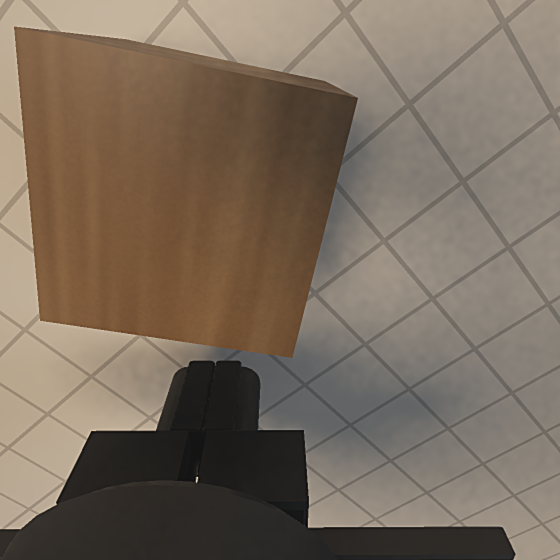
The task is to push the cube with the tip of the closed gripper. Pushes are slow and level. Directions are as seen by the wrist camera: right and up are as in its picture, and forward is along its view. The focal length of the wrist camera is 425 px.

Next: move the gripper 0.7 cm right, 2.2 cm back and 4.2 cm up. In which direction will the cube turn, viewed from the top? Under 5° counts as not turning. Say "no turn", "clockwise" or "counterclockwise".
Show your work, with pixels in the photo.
The push goes from (217, 381) to (233, 231).
In the photo, it goes mostly up.
The center of mass is at (201, 184).
The push's line passes right of the center of mass.
Pushing up, right of the center of mass, turns it counterclockwise.
Answer: counterclockwise
